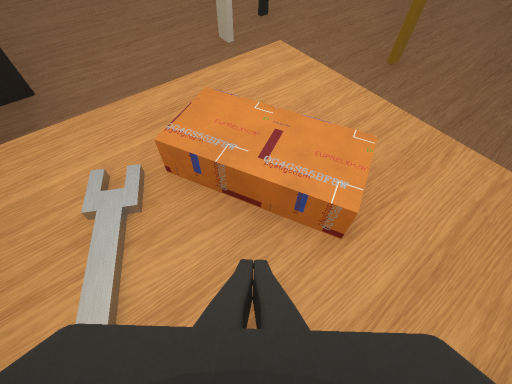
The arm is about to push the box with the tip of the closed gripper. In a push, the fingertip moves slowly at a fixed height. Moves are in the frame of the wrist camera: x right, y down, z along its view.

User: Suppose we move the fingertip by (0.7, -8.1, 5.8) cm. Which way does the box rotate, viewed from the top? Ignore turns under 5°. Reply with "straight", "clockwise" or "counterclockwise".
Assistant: straight

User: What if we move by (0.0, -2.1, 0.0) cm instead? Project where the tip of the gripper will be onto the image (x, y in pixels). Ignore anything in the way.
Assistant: (253, 240)

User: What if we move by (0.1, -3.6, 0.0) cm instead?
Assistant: (254, 216)

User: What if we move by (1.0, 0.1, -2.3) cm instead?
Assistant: (270, 288)

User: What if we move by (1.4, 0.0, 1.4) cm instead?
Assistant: (274, 267)

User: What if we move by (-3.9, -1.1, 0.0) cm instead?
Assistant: (192, 255)

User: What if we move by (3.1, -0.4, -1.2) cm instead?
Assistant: (305, 272)

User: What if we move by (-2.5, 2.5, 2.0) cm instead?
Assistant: (218, 298)

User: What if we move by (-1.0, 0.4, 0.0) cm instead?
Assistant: (237, 279)
